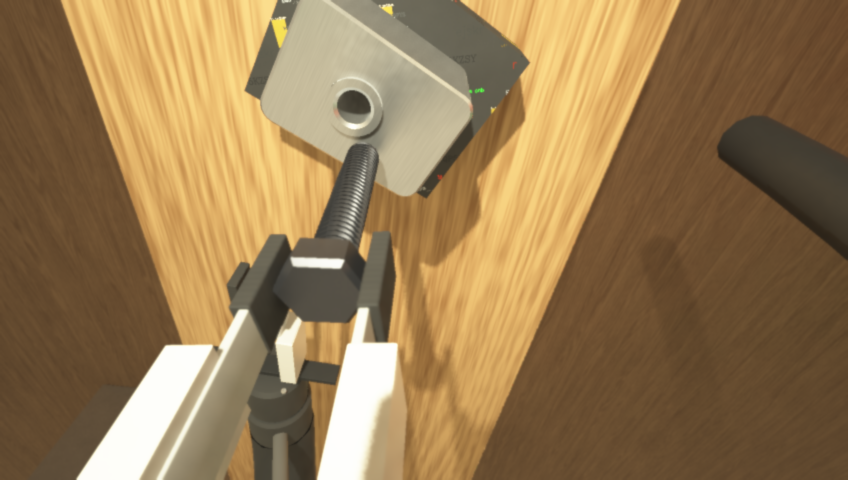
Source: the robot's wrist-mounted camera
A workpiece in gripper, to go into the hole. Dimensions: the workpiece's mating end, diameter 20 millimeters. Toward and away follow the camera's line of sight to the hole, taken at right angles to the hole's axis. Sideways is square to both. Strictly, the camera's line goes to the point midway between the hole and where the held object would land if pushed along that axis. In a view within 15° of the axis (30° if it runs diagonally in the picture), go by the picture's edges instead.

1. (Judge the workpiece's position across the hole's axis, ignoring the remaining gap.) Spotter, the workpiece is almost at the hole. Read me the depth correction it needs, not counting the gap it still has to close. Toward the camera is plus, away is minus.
+21 mm
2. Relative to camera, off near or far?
Far
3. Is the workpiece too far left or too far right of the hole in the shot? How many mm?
Right, 17 mm
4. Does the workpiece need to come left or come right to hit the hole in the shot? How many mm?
Left, 17 mm
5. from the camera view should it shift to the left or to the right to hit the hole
to the left
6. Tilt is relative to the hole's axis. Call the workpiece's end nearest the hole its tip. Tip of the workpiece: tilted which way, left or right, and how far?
2° to the left
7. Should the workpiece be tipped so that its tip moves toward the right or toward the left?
Its tip should move toward the right.
